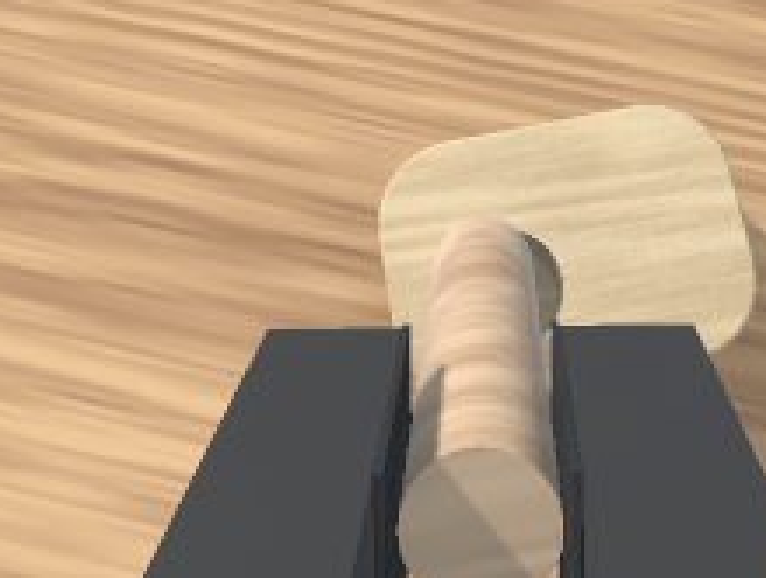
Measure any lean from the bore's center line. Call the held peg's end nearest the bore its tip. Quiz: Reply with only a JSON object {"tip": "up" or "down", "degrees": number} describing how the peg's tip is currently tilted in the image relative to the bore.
{"tip": "up", "degrees": 22}
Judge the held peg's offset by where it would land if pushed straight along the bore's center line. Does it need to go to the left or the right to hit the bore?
right
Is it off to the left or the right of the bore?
left
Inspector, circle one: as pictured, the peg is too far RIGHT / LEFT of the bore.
Left
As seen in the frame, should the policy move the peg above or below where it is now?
Below
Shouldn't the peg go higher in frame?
No
